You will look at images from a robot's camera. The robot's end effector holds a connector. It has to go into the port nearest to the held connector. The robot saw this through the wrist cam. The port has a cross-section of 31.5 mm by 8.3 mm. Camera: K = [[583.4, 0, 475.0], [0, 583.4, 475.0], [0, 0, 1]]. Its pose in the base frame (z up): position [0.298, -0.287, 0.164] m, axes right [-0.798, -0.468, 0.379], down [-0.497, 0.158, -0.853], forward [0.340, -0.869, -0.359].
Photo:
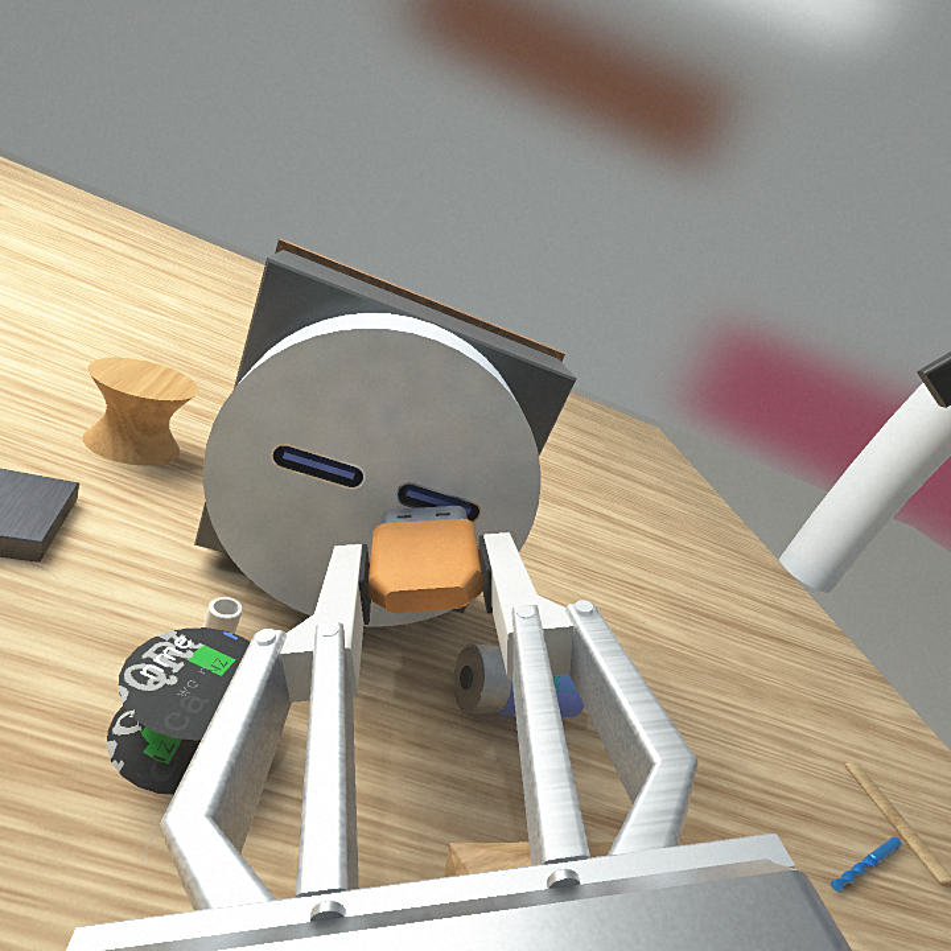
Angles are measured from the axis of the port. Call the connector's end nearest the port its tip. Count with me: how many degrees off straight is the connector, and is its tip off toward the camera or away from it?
2.8 degrees, toward the camera.
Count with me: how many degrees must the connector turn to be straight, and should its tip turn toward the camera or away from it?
2.8 degrees, away from the camera.
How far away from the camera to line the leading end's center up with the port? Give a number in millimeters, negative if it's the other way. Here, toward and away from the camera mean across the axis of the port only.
-3
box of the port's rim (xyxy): [397, 484, 479, 521]
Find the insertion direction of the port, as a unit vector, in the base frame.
[0.61, -0.79, 0.00]
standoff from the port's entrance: 3 mm
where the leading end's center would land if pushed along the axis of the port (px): (423, 511)
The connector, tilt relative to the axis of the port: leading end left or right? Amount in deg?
right, 1.5°
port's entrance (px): (439, 503)
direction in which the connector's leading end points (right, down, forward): [-0.09, -0.47, 0.88]
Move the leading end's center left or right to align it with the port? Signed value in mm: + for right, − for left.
6
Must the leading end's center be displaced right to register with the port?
yes
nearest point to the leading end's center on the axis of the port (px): (439, 508)
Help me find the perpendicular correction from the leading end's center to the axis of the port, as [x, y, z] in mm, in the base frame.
[-3.3, -2.5, 5.0]
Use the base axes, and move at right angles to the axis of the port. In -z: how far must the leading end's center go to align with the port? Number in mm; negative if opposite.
-5
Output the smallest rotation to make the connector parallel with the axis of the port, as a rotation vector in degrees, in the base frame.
[3, 2, 0]
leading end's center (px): (424, 516)
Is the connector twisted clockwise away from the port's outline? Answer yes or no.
No
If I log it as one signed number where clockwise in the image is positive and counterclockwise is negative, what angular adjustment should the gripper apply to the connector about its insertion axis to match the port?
23.5°
